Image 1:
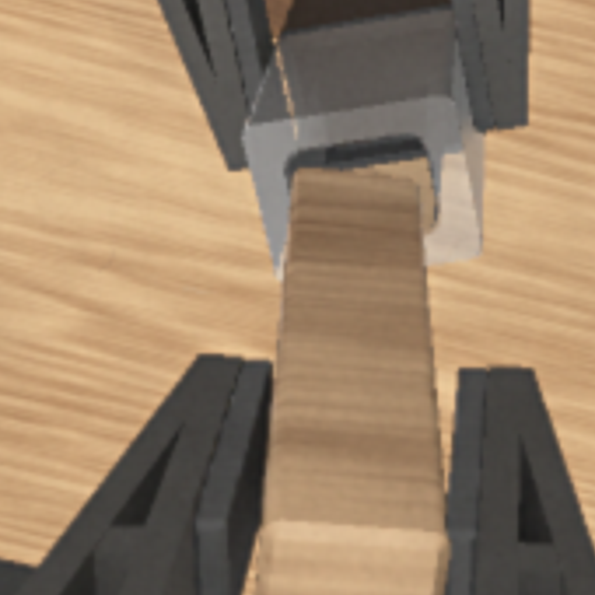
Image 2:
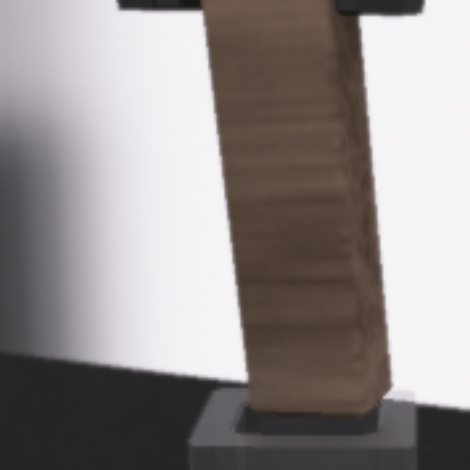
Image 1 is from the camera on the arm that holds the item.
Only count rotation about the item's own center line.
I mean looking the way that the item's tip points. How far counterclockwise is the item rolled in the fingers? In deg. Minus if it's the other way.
-6.1
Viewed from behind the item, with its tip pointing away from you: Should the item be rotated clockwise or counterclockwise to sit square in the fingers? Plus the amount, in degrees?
6.1° counterclockwise
